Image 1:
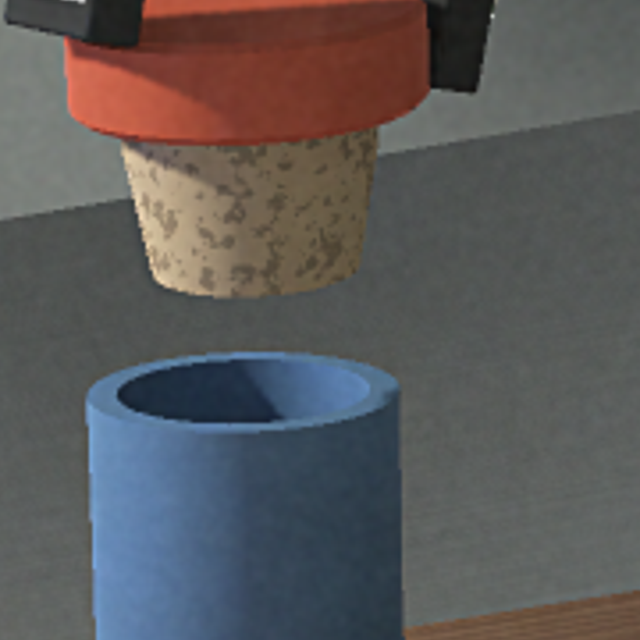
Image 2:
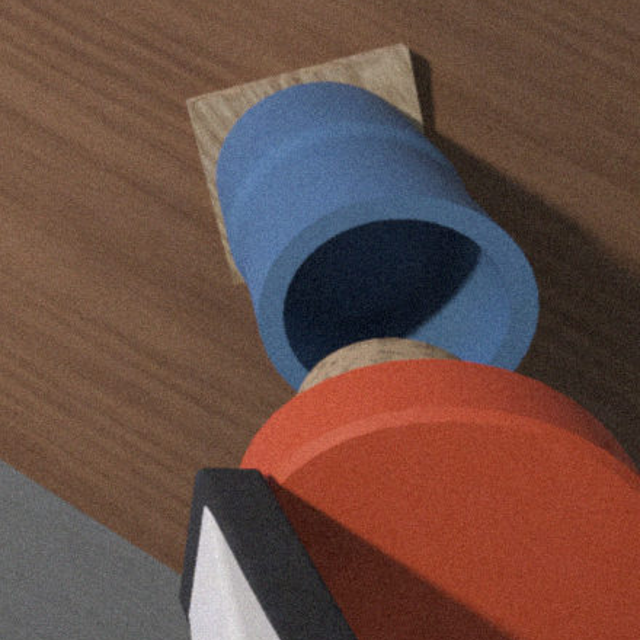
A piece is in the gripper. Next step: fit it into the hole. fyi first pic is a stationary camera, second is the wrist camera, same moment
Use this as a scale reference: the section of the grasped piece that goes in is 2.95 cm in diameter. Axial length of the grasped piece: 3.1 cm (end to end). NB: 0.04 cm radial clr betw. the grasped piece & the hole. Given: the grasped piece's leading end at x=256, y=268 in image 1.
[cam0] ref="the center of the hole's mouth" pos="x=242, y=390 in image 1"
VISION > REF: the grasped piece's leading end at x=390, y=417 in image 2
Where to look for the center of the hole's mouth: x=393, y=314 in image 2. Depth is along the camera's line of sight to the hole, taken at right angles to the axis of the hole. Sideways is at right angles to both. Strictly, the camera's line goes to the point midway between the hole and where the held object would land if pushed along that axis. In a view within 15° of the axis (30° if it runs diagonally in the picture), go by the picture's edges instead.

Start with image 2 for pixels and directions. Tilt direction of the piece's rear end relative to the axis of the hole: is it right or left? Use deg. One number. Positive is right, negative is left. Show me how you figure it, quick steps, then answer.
Leading end at x=390, y=417
30 mm back along its center line: x=447, y=576
If it were straight, that would be at x=461, y=574
The difference has a component of 14.1 px left
At about 10.36 px/mm, that's 14.1 / 10.36 = 1.4 mm
Its rear end leans asin(1.4 / 30) = 3° that way, so its leading end points right
So: -3
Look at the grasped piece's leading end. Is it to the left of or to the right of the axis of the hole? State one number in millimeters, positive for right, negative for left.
-6.2
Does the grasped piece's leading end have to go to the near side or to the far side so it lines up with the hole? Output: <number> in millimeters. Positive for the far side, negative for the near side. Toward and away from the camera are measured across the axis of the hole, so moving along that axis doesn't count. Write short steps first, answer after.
Image 2: leading end at x=390, y=417, hole at x=393, y=314
Image 1: leading end at x=256, y=268, hole at x=242, y=390
Let g be the gap along the axis, d the offset away from image 2's camera, and s the offset to the right in image 2
s ≈ -6.2 mm
In image 2 it looks 12.2 mm out along the axis: 0.48 g + 0.88 d + 0.04 s = 12.2
In image 1 it looks 14.1 mm out along the axis: 0.97 g - 0.11 d + 0.23 s = 14.1
Solving: g = 16.6 mm, d = 5.1 mm
So: -5.1
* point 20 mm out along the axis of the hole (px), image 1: x=238, y=227
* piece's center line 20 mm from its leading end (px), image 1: x=248, y=100
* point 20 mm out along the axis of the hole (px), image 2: x=431, y=384
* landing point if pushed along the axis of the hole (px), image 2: x=363, y=356
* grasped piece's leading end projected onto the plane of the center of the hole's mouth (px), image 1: x=259, y=406
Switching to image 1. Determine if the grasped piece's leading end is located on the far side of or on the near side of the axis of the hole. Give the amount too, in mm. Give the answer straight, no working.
7.8 mm to the near side
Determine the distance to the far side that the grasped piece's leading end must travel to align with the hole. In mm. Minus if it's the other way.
7.8
